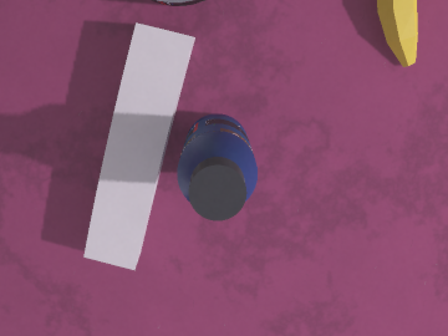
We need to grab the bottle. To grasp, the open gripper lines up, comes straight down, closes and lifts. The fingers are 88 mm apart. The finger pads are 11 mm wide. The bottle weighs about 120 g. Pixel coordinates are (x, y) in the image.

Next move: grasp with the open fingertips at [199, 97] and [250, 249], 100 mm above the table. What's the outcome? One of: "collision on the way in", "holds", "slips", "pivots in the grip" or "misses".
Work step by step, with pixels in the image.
Way in: clear.
The fingers overlap it by 27 mm from their tips.
Width at the pads: 33 mm
Once gripped, the pads press on it about 25° from head-on.
Weight: about 120 g
Center of mass: [217, 161], 5 mm horizontally from the middle of where it's gripped
The pads can hold that.
Answer: holds
